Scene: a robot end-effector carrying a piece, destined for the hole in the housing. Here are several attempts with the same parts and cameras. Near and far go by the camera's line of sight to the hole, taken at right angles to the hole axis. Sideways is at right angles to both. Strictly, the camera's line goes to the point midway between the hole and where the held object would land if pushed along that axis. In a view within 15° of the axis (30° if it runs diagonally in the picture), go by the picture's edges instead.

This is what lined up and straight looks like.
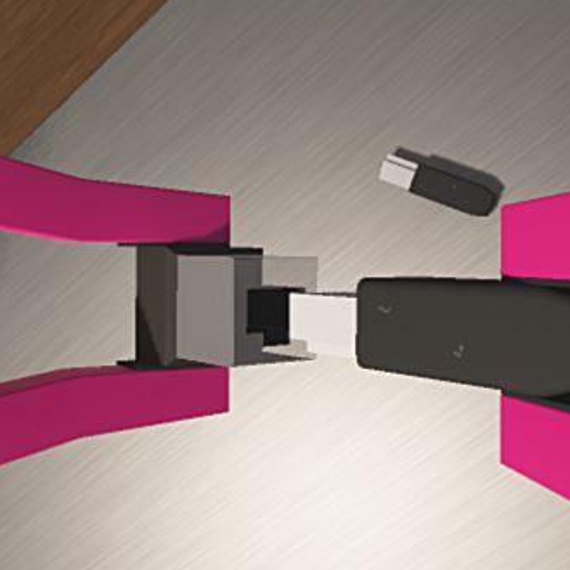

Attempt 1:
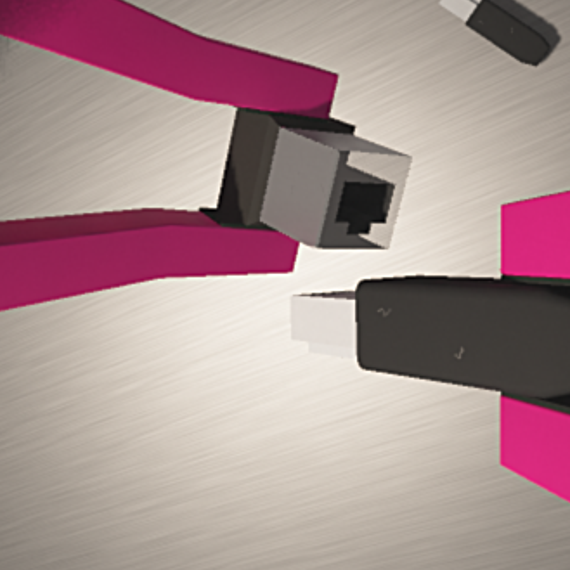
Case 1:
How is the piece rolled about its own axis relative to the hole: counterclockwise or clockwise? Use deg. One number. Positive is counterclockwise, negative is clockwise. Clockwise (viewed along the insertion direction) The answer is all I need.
2
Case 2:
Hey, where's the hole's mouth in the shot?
[365, 203]
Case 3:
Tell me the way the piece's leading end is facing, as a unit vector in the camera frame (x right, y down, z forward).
[-0.59, 0.00, 0.81]
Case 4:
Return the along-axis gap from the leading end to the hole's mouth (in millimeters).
13.2
